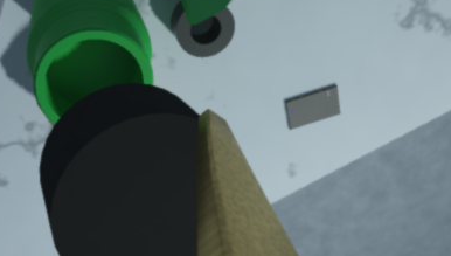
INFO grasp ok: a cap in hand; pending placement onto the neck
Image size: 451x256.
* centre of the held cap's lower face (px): (126, 165)
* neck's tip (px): (94, 85)
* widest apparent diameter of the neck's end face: 116 px
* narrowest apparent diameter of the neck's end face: 104 px
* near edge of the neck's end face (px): (84, 31)
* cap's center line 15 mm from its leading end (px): (141, 190)
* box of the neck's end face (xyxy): [35, 31, 151, 135]
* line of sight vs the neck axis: 25°
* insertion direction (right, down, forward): [-0.15, -0.44, 0.89]
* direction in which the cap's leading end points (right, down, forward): [-0.28, -0.30, 0.91]
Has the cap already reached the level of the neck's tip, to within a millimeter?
no
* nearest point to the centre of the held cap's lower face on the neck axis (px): (106, 161)
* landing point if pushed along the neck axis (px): (110, 89)
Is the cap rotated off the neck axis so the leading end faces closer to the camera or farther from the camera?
farther
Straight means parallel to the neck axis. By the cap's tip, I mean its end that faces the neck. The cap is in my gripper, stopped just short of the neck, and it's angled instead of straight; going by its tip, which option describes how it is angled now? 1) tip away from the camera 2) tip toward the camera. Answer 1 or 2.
1
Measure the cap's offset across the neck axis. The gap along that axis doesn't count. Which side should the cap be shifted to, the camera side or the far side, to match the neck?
The camera side, 2.5 mm.
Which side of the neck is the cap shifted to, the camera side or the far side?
The far side, 2.5 mm.
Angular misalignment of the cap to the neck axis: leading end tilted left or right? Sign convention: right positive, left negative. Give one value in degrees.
-9
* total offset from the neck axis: 5.9 mm
